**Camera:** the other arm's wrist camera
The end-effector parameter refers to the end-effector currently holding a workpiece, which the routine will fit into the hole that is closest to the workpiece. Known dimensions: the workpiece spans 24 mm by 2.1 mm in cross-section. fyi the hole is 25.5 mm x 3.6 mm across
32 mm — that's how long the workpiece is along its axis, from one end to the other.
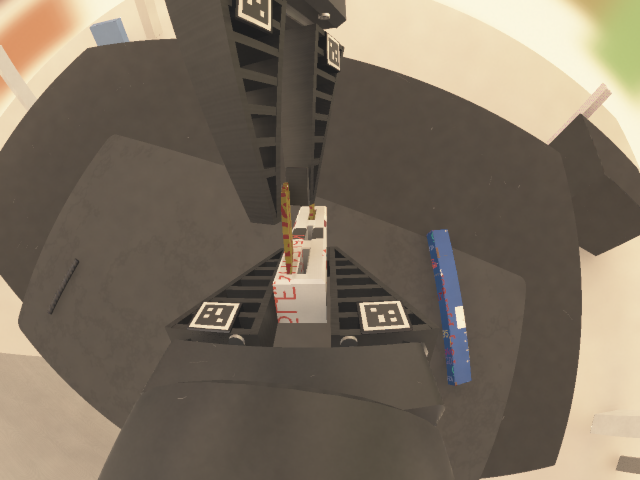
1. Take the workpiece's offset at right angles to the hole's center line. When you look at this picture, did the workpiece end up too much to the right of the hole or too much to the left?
left

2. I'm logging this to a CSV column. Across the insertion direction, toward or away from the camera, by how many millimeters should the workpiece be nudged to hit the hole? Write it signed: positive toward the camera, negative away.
-2.1

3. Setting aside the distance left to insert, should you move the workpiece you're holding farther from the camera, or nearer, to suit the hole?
Farther

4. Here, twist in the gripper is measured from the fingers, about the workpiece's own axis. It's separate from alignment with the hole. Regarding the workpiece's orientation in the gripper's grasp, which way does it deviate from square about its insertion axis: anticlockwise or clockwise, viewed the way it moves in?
Anticlockwise

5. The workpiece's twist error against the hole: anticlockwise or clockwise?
The twist error is anticlockwise.
